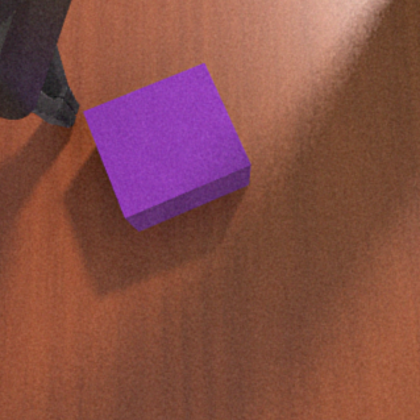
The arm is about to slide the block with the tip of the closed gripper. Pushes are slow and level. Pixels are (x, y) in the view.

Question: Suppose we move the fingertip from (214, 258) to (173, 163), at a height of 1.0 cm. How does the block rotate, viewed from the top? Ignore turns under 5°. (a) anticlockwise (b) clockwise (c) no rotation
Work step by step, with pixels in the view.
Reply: In the view, it goes mostly up.
The center of mass is at (170, 150). Projected to the push's height, it's at (172, 155).
The push's line passes through the center of mass.
Pushing up, through the center of mass, slides it with almost no turn.
Answer: c
